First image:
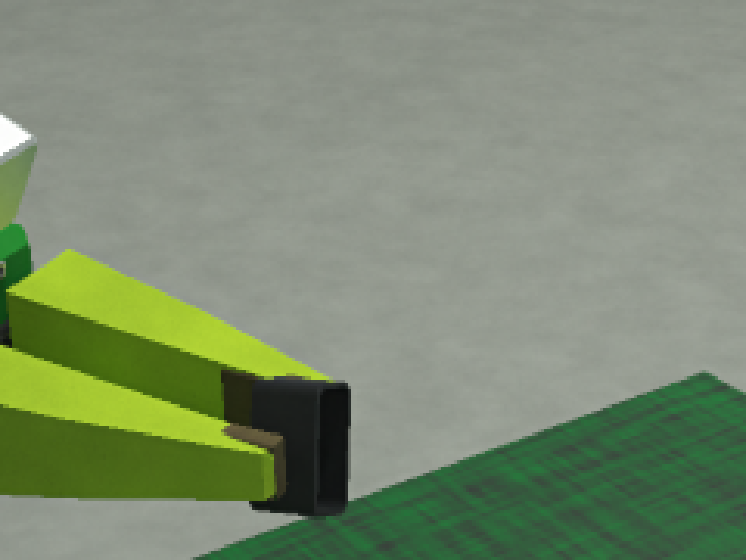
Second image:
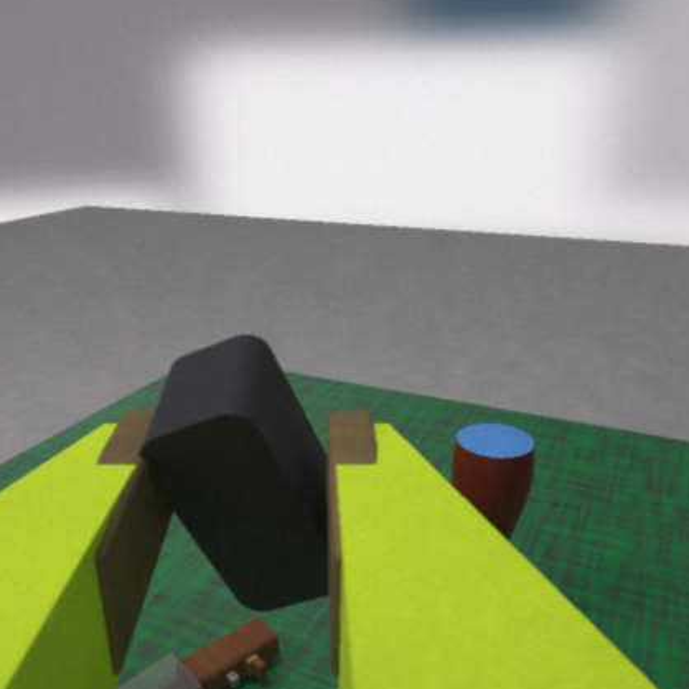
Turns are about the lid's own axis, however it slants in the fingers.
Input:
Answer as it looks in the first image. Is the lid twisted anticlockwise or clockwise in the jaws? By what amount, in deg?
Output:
clockwise, 23 deg
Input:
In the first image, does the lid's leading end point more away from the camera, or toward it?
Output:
toward
